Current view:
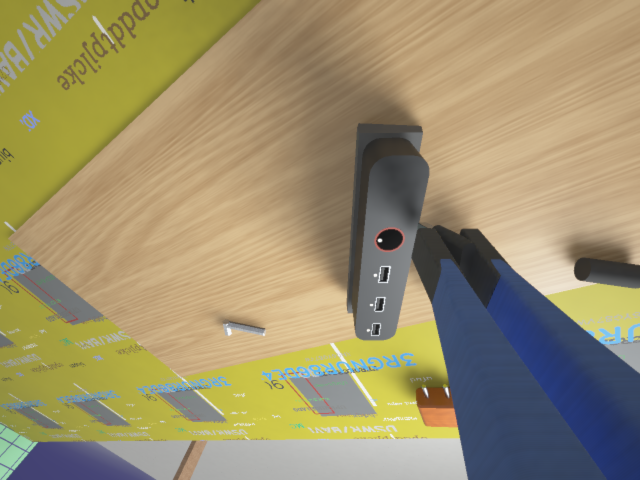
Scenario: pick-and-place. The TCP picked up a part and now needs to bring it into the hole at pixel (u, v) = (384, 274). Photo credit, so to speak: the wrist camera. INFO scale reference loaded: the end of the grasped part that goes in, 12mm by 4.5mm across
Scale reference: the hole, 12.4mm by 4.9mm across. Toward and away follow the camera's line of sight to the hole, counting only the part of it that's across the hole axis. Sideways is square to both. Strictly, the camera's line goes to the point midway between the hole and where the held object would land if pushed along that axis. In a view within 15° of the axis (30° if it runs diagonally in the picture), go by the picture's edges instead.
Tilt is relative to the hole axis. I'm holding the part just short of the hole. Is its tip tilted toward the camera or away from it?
Away from the camera.
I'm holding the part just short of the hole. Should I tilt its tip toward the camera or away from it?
Toward the camera.
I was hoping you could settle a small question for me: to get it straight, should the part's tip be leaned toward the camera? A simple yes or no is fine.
Yes
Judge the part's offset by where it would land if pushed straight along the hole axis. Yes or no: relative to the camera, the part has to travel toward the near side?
No
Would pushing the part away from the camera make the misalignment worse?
No
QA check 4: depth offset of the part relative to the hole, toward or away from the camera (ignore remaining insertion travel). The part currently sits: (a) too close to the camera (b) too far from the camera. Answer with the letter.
a
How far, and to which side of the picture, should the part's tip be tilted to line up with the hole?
20° to the right
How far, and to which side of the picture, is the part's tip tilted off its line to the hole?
20° to the left
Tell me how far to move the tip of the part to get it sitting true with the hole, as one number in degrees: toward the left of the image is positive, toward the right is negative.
-20°
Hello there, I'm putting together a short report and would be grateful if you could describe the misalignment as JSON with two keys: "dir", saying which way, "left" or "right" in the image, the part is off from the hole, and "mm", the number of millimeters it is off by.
{"dir": "right", "mm": 25.8}
